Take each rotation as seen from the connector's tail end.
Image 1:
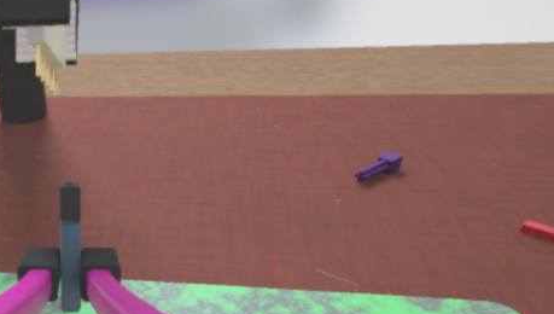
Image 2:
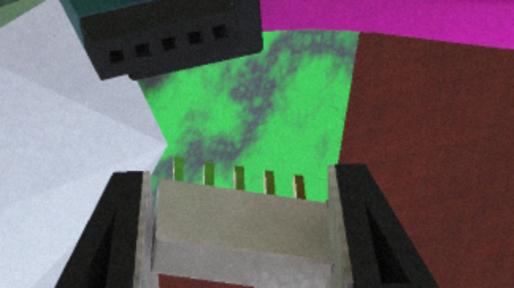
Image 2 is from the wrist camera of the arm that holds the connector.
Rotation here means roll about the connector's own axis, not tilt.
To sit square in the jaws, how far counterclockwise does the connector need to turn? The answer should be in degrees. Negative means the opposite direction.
12

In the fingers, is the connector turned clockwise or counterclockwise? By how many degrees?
clockwise, 12 degrees

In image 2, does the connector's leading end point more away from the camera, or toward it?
away

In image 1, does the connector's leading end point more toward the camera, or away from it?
toward
